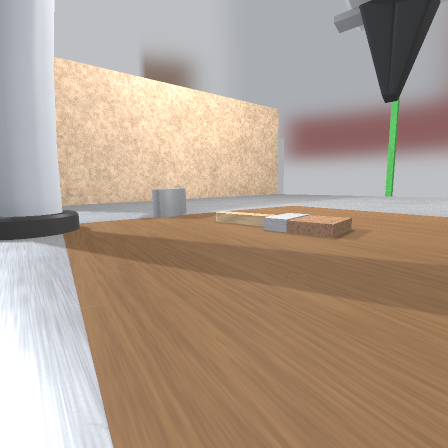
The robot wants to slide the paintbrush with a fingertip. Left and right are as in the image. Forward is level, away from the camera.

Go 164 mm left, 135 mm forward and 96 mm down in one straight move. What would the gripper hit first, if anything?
Nothing
